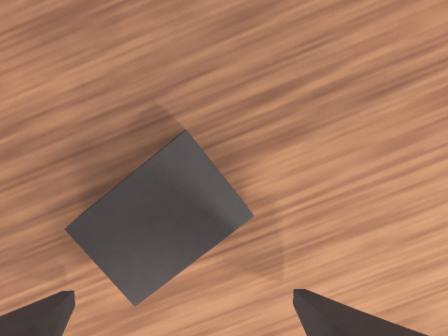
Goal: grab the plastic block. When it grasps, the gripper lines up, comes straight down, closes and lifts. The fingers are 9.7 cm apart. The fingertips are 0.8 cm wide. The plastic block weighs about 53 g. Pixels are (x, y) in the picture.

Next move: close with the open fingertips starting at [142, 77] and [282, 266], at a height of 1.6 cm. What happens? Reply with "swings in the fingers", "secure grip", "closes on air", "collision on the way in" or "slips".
secure grip
